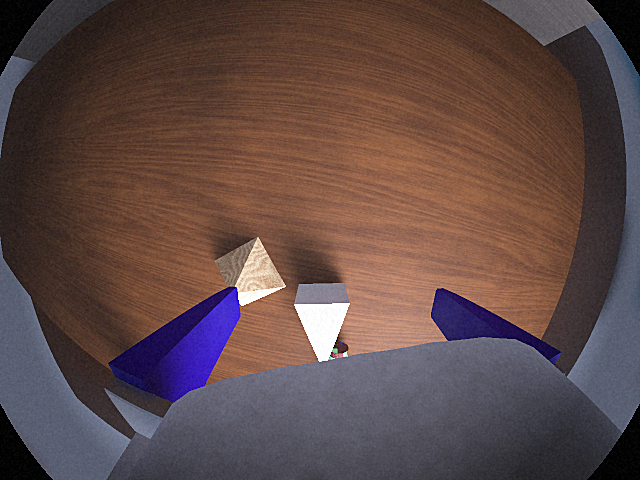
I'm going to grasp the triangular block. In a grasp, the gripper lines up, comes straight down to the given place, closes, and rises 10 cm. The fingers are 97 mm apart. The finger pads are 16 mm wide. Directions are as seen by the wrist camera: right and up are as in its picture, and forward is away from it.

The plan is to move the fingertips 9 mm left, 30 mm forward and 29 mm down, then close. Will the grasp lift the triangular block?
No.

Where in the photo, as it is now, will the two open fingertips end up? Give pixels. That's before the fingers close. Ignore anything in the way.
(245, 330) and (395, 333)

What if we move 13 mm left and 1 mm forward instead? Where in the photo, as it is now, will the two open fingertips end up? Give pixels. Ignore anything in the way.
(215, 299) and (408, 304)

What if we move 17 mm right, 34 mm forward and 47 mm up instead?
(284, 211) and (433, 216)
